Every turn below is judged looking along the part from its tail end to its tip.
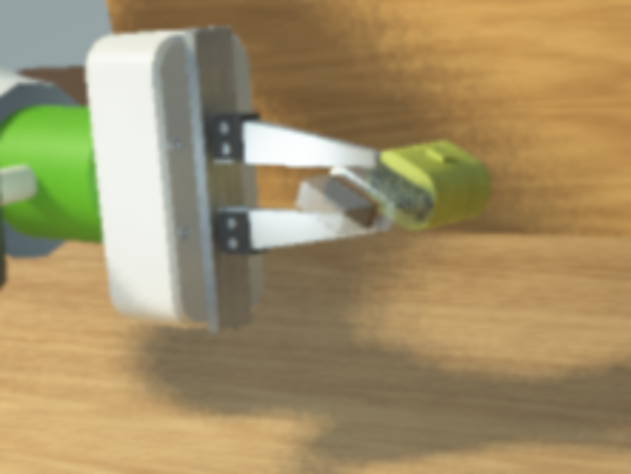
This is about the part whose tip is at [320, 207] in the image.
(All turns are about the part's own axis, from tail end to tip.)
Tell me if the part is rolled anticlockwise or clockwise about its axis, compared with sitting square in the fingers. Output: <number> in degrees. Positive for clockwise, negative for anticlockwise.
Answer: -24.6
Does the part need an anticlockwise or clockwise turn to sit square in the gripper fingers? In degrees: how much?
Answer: 24.6 degrees clockwise
